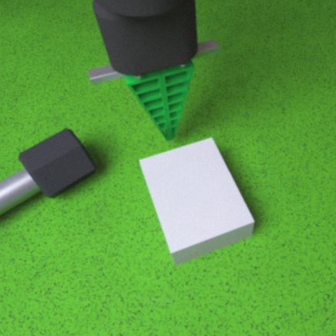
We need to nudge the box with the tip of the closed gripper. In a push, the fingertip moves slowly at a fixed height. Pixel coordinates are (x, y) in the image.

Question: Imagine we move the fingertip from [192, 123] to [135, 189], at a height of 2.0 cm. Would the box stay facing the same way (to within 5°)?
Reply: No
